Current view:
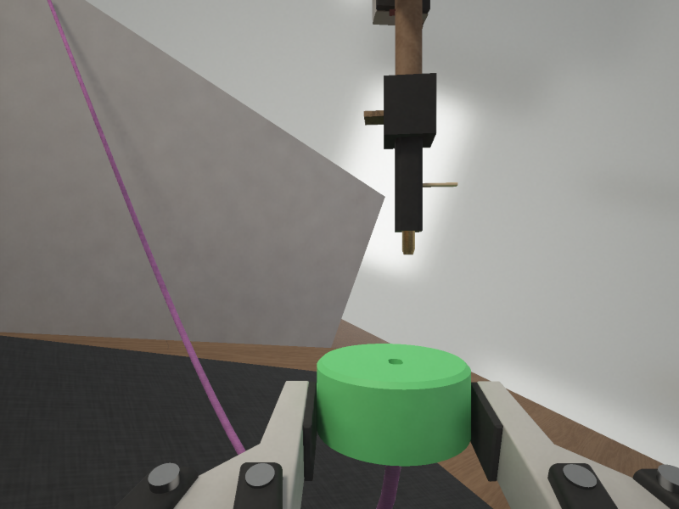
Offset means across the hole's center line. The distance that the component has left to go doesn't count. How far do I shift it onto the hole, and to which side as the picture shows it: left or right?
3.0 mm to the left
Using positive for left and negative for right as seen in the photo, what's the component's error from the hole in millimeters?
-3.0 mm
